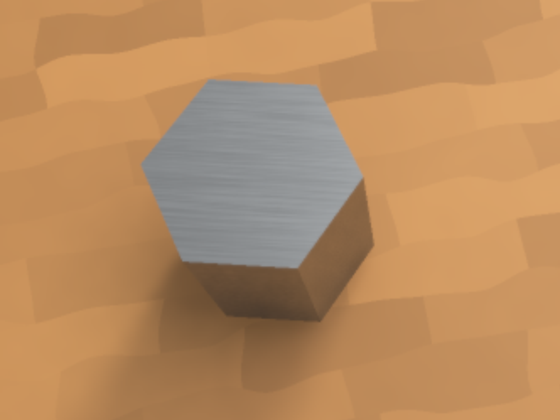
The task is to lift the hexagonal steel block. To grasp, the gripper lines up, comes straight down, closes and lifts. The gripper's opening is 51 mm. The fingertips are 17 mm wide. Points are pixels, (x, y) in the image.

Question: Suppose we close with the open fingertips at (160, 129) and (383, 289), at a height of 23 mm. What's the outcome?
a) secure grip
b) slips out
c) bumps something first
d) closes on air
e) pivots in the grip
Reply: a
